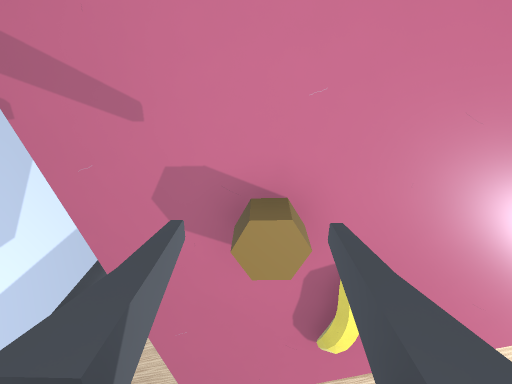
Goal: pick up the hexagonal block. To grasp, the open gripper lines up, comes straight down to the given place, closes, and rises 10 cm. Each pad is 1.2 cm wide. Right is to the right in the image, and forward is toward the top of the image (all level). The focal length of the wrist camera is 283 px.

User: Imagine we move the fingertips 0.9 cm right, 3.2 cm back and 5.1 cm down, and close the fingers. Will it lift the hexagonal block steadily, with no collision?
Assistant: Yes.

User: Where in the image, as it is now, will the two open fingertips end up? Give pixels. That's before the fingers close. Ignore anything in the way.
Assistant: (217, 232) and (322, 234)
